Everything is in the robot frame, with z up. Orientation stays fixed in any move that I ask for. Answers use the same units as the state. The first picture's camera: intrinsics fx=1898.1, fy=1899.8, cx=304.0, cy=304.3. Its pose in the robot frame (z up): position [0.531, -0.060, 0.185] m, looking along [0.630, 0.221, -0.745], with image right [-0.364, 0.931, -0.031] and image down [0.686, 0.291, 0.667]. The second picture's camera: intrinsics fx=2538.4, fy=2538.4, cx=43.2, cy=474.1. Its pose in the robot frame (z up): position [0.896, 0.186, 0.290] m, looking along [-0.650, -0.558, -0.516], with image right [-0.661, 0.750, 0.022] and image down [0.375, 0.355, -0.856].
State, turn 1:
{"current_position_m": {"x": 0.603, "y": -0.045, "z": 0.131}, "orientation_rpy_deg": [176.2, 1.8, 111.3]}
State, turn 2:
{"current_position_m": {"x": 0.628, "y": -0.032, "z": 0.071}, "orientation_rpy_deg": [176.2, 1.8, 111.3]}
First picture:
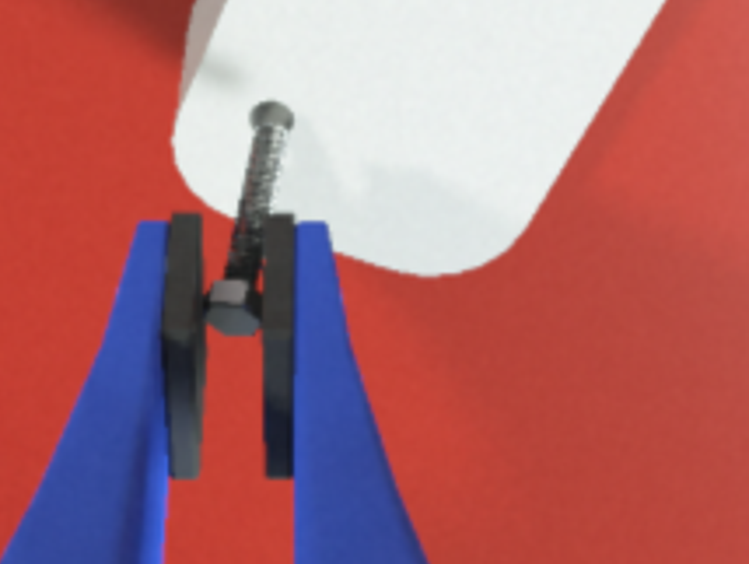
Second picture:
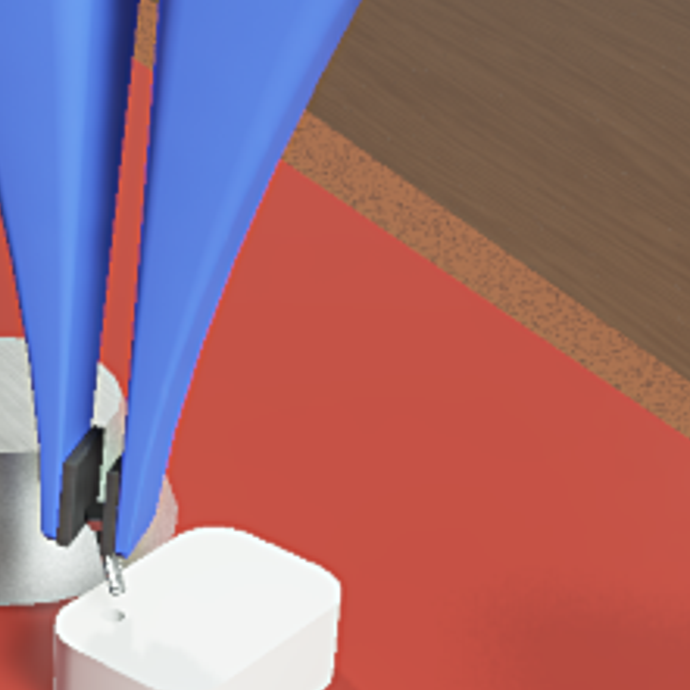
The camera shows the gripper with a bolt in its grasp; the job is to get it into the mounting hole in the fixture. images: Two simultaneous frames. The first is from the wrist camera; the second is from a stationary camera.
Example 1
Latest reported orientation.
[176.2, 1.8, 111.3]
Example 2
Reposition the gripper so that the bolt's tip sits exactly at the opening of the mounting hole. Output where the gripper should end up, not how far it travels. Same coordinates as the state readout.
{"x": 0.630, "y": -0.032, "z": 0.067}
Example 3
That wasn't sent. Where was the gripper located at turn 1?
{"x": 0.603, "y": -0.045, "z": 0.131}
